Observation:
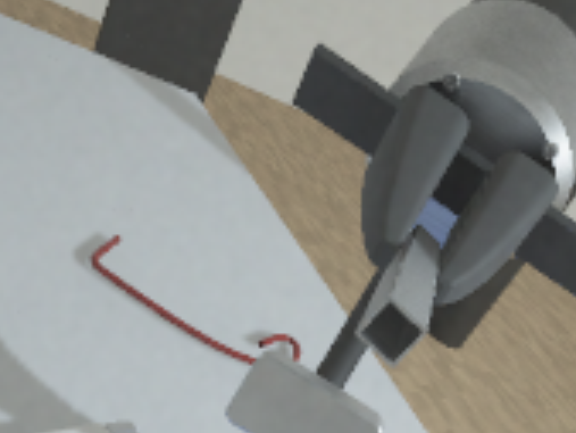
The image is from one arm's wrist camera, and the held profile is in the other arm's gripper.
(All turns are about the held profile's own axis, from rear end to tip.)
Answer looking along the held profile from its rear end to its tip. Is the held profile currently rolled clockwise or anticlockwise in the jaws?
Anticlockwise

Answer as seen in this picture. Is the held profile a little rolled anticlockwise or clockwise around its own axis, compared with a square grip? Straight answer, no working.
Clockwise
